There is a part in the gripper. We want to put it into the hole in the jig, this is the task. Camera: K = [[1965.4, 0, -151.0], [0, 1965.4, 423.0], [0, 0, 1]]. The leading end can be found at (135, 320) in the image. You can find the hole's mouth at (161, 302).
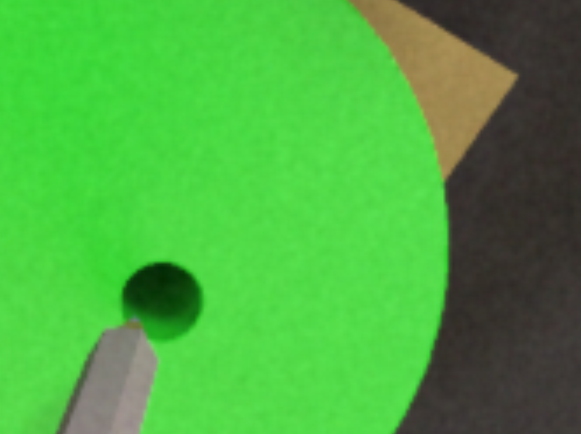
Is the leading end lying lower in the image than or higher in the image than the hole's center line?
lower
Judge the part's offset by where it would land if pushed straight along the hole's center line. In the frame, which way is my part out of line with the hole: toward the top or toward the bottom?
bottom
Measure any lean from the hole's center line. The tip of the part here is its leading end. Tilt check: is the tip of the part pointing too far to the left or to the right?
right
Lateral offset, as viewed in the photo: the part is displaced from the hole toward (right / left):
Left
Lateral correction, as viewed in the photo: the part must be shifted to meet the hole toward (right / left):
Right
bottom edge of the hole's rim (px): (159, 341)
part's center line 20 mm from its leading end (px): (120, 365)
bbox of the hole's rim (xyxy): [120, 263, 201, 341]
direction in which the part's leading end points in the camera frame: [0.22, -0.29, 0.93]
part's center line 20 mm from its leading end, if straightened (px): (141, 367)
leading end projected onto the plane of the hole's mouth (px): (134, 317)
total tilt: 7°
